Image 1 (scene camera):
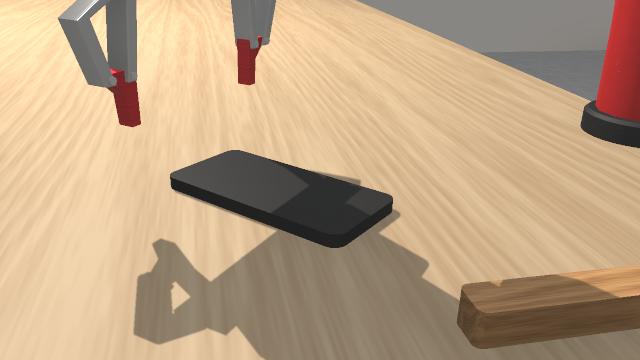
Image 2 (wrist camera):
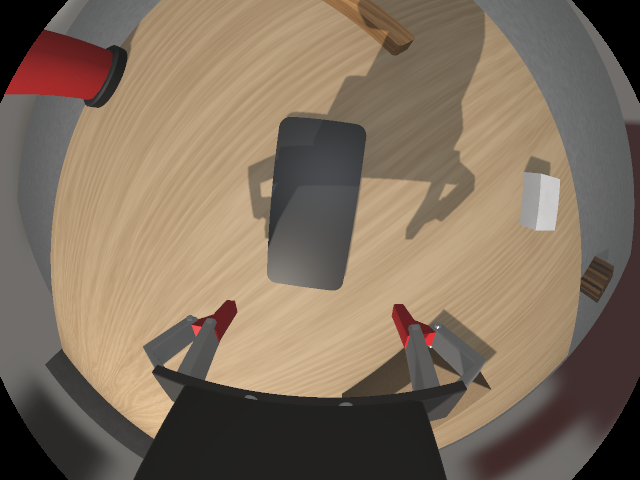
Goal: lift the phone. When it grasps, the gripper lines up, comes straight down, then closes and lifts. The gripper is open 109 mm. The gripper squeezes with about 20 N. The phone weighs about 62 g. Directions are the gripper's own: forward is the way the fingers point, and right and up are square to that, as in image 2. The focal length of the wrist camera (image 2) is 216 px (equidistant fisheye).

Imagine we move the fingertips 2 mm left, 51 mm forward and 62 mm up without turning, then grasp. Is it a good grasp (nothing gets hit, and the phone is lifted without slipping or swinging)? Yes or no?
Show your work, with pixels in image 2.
Open fingertips: [248, 208] and [381, 207]
Their height above the table: 5 mm
Way in: clear.
The fingers overlap it by 3 mm from their tips.
Width at the pads: 67 mm
Once gripped, the pads press on it about 5° from head-on.
Weight: about 62 g
Center of mass: [312, 207], 1 mm horizontally from the middle of where it's gripped
The pads can hold that.
Answer: Yes

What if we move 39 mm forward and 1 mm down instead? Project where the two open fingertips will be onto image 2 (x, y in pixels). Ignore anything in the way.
[252, 282] and [380, 284]

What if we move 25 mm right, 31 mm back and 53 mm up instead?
[242, 253] and [466, 253]
